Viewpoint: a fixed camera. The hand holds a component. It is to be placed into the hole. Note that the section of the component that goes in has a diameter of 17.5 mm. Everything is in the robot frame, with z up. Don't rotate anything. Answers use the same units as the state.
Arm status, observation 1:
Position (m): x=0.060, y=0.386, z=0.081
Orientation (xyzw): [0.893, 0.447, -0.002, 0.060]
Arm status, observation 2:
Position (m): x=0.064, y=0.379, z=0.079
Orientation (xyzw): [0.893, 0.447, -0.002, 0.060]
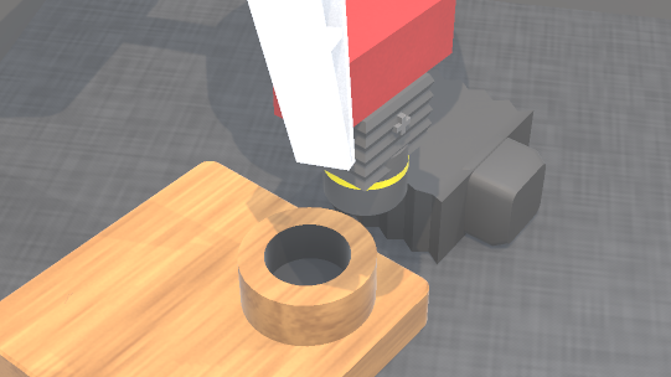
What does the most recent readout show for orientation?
[0.893, 0.447, -0.002, 0.060]

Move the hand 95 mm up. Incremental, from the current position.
x=0.000, y=0.000, z=0.095

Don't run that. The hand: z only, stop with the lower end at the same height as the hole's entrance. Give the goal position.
x=0.064, y=0.379, z=0.050
